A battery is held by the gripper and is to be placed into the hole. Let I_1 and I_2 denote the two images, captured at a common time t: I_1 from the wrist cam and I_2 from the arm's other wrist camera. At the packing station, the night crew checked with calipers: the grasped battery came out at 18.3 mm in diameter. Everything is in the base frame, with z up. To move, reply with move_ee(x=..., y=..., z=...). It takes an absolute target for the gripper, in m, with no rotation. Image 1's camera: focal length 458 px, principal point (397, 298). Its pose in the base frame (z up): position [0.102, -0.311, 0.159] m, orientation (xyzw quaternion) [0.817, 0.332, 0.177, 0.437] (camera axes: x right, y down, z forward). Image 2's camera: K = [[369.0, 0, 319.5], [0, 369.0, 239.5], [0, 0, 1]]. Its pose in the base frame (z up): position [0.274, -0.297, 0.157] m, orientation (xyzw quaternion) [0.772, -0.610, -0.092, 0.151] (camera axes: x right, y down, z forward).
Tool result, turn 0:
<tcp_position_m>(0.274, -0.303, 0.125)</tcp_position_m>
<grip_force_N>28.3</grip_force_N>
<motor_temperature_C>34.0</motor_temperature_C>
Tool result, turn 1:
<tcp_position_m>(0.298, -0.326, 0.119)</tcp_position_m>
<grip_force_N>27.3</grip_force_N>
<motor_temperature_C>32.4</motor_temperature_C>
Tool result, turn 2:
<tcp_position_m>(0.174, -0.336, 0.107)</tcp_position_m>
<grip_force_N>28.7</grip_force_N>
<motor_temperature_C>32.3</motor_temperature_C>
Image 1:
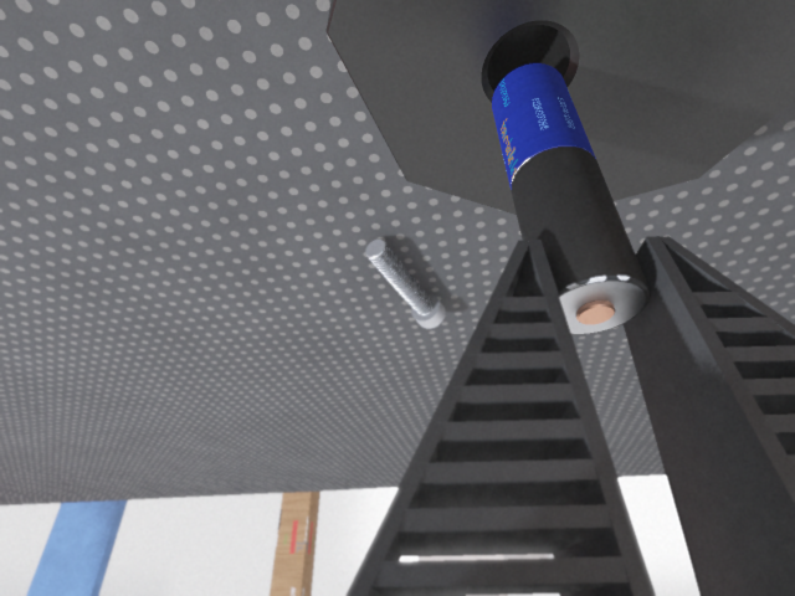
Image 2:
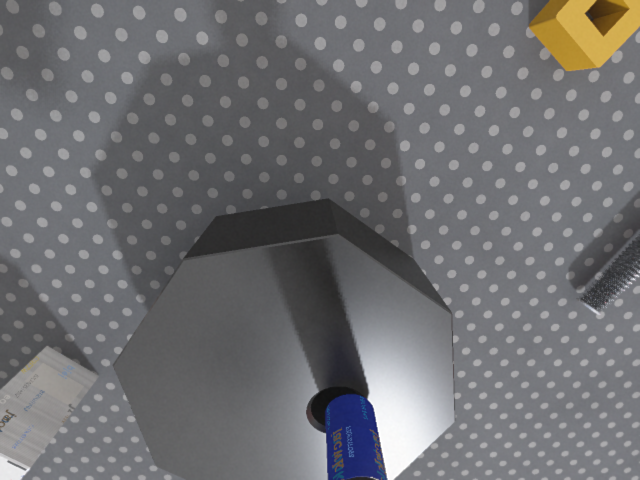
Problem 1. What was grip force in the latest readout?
28.7 N
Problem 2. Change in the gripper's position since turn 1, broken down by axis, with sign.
(-0.124, -0.010, -0.012)
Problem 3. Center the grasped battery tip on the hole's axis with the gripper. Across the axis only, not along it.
move_ee(x=0.170, y=-0.333, z=0.107)
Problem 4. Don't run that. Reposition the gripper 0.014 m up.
move_ee(x=0.174, y=-0.336, z=0.121)
